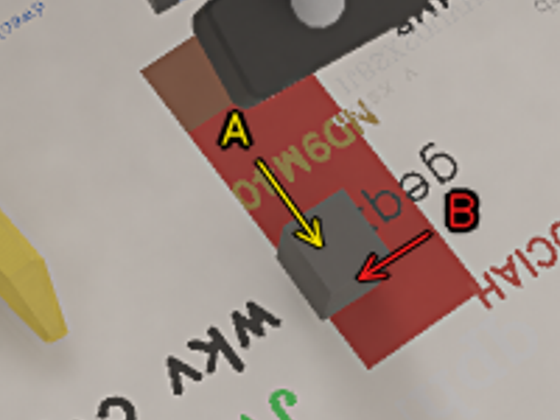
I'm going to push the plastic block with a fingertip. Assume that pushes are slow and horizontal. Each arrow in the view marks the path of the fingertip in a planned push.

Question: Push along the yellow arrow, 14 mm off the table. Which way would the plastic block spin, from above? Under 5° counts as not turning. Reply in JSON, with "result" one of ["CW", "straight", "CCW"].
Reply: {"result": "straight"}
